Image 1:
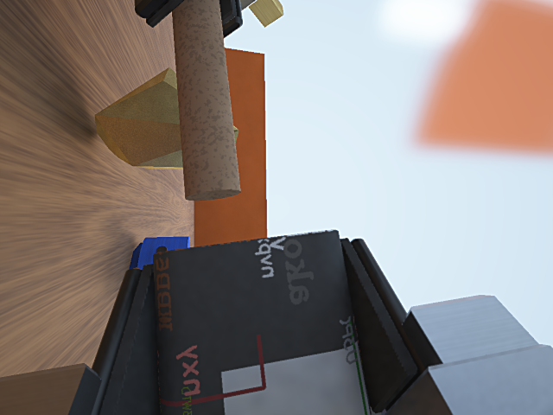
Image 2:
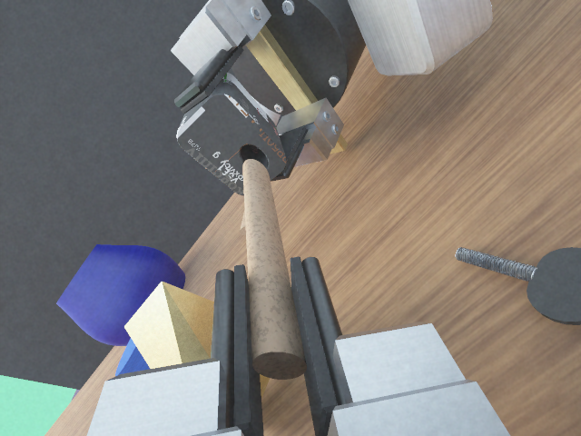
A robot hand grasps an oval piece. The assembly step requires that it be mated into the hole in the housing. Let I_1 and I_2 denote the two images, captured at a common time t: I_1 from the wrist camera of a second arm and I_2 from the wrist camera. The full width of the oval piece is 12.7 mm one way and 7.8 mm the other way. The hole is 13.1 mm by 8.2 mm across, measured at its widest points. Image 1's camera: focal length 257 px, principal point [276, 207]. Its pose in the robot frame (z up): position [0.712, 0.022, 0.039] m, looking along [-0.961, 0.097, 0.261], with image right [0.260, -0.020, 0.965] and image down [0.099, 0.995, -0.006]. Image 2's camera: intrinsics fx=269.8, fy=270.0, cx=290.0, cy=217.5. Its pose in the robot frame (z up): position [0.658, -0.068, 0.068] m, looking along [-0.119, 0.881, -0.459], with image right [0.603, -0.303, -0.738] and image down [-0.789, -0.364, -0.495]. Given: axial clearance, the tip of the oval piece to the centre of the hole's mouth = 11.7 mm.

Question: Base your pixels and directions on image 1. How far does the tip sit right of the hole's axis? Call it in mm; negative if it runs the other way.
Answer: 0
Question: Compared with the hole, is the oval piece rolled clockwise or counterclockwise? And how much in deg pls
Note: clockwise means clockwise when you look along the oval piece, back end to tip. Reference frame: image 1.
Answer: clockwise, 10.6 degrees
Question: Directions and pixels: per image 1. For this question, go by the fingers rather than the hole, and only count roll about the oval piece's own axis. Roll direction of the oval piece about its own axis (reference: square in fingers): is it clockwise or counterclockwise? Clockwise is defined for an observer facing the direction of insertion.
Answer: counterclockwise
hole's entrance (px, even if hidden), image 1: [217, 247]
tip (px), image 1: [213, 195]
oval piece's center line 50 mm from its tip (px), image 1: [196, 11]
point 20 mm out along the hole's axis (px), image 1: [209, 160]
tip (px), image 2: [256, 173]
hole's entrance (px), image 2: [254, 158]
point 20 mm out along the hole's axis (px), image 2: [258, 186]
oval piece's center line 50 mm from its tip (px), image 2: [271, 292]
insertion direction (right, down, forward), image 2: [-0.16, -0.62, 0.76]
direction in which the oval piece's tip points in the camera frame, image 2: [-0.16, -0.62, 0.76]
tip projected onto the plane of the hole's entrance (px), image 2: [254, 158]
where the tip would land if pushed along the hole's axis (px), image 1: [217, 247]
